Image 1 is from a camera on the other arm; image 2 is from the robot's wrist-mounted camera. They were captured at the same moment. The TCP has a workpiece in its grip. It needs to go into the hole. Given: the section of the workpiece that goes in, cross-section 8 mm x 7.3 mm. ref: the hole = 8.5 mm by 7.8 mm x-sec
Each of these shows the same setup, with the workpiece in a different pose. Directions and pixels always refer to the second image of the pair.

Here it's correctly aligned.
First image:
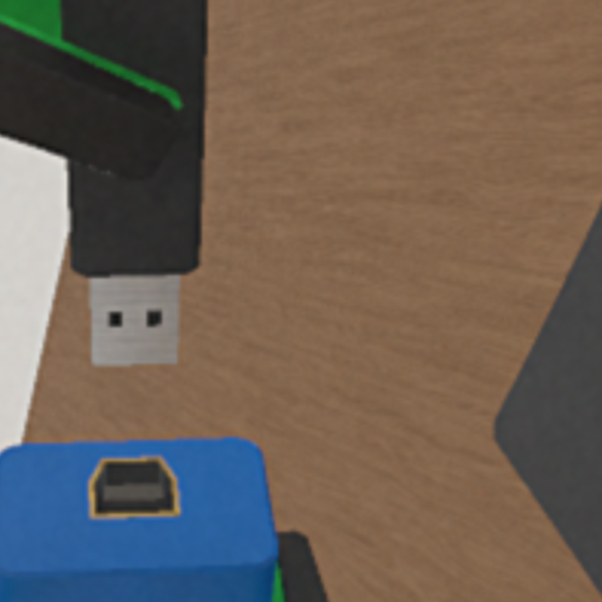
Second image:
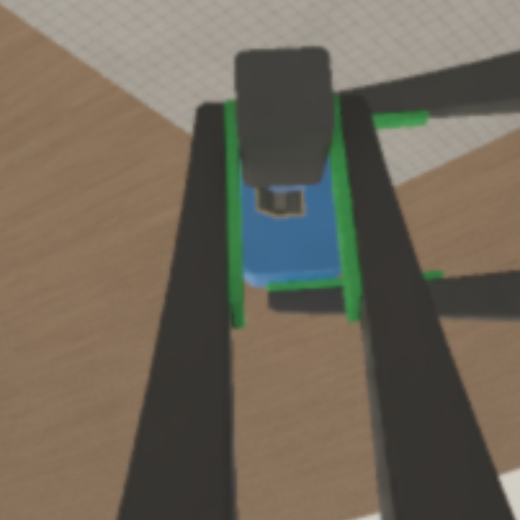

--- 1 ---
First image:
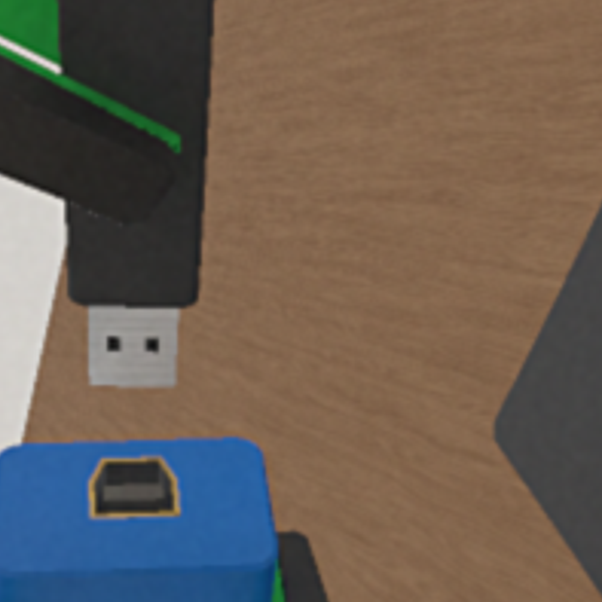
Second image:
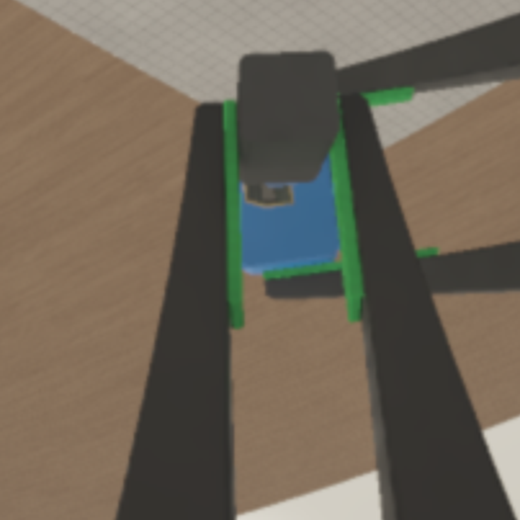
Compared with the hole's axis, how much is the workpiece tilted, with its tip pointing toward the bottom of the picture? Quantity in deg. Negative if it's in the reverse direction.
0.9
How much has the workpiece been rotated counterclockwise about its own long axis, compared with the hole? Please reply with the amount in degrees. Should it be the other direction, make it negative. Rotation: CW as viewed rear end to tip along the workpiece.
-4.0
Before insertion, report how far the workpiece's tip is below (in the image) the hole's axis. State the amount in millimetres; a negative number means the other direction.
-0.1
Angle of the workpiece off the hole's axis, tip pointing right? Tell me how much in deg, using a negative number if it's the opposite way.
-4.4
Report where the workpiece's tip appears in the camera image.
(273, 162)
